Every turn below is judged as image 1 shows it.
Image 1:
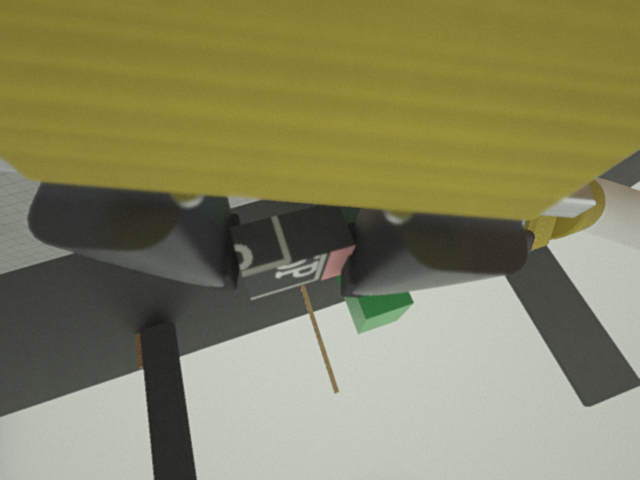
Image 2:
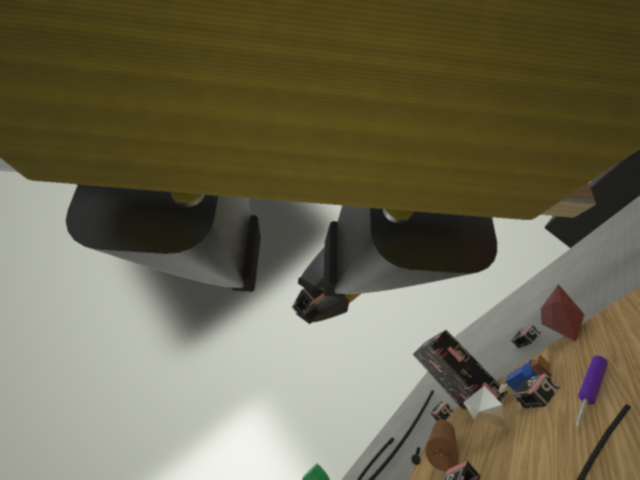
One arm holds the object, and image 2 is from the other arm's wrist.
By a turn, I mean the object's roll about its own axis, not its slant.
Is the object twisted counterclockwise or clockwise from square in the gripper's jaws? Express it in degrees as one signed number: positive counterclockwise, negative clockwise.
20.7
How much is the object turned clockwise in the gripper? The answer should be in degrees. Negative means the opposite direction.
-20.7
